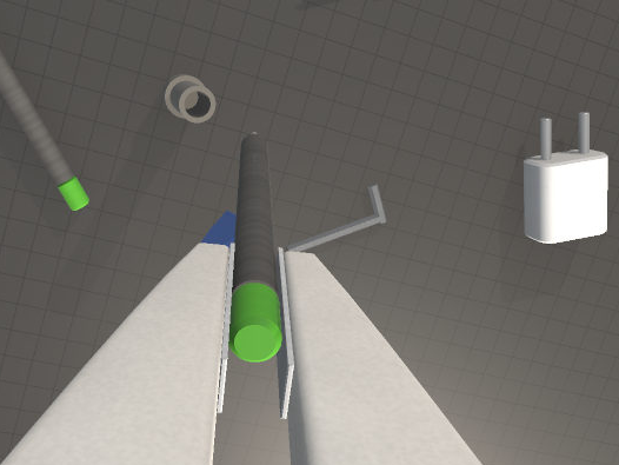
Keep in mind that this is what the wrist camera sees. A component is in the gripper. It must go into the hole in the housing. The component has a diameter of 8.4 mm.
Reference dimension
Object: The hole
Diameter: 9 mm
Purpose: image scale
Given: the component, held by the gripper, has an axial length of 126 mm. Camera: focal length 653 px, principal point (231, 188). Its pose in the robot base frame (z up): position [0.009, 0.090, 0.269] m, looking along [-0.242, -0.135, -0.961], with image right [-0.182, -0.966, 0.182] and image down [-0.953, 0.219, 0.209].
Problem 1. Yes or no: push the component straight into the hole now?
No. Swing the component's tail end 12° right and 7° up in the image, pivoting on its leading end. Shift the component 17.8 mm left and 9.0 mm up in the image. Then guide it straight in.
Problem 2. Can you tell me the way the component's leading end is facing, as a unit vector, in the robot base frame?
[0.09, -0.23, -0.97]
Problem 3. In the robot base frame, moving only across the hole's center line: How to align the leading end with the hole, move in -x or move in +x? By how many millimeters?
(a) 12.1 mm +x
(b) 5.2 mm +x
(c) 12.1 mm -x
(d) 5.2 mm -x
a
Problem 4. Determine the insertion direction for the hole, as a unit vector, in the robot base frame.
[0.00, 0.00, -1.00]
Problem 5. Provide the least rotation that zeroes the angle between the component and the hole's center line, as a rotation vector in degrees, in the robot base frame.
[13, 5, 0]
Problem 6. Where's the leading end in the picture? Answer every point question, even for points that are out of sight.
(254, 132)
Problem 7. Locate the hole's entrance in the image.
(197, 104)
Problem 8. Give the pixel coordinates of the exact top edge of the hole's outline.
(197, 91)
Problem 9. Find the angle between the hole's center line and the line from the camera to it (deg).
9°
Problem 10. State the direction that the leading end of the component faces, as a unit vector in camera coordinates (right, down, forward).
[0.03, -0.34, 0.94]
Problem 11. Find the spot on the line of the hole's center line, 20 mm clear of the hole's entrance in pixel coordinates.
(205, 110)
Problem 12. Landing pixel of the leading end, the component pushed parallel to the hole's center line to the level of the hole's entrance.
(248, 129)
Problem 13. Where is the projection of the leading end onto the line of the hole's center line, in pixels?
(201, 106)
